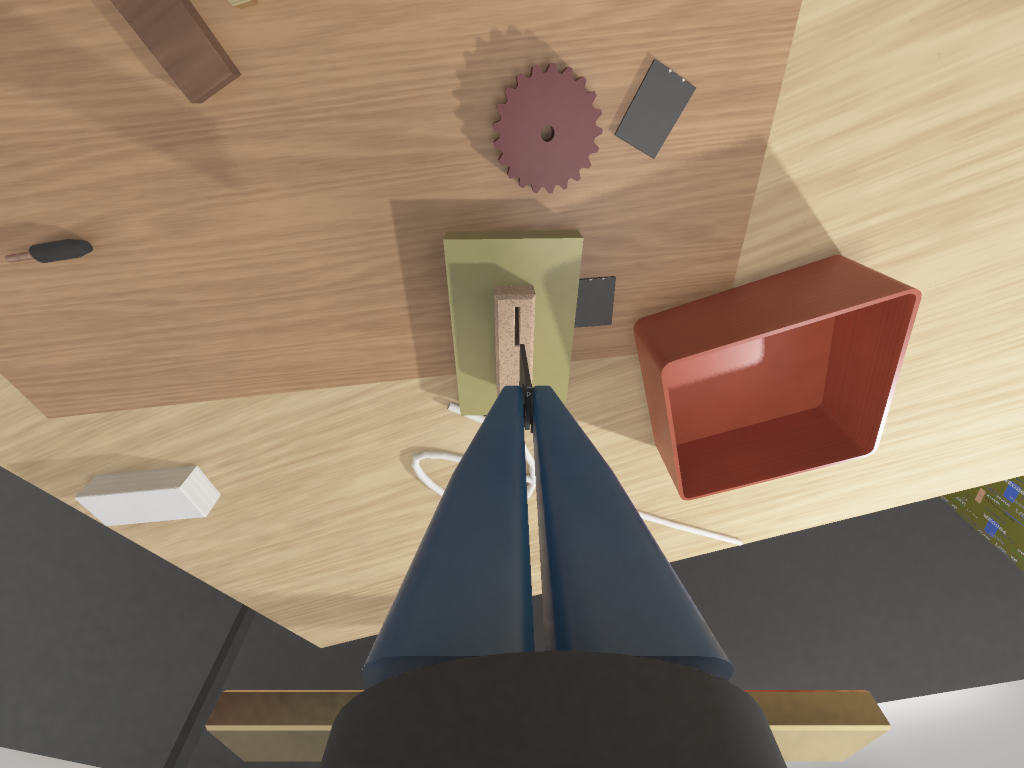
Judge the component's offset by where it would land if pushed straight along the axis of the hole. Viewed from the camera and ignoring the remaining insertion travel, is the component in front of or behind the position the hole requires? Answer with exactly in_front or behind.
in_front

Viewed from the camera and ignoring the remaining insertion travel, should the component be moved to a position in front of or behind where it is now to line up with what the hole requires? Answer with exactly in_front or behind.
behind
